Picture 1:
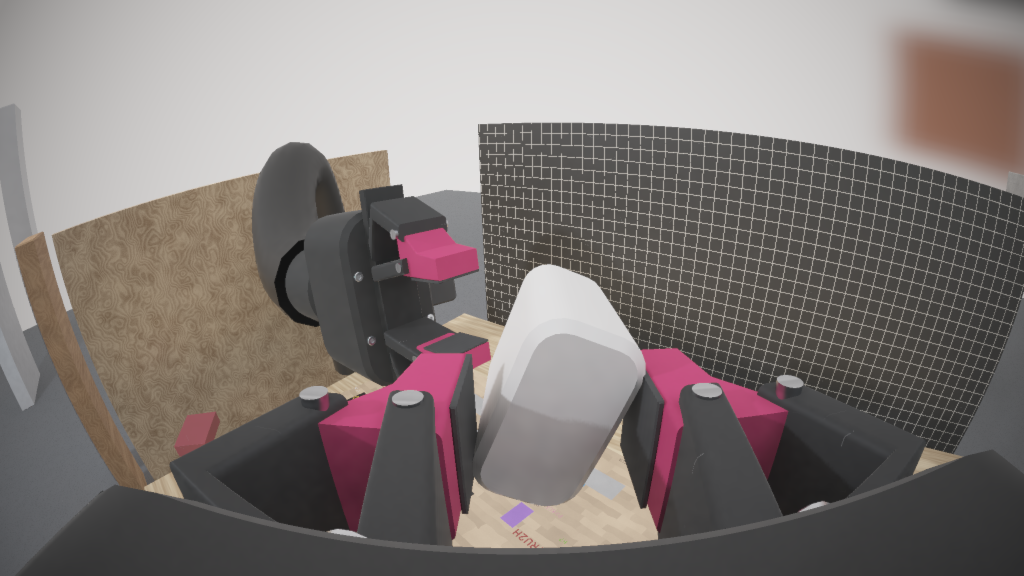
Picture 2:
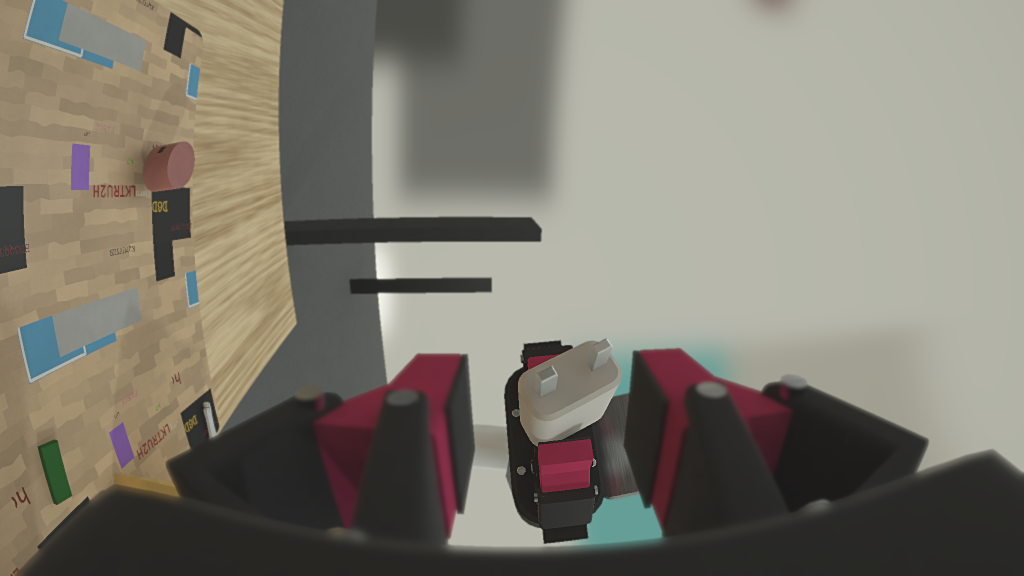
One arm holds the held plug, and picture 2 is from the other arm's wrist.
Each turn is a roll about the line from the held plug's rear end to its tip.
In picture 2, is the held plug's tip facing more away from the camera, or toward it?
toward

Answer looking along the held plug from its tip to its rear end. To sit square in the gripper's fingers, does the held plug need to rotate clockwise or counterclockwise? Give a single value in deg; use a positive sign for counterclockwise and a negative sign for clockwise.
-22
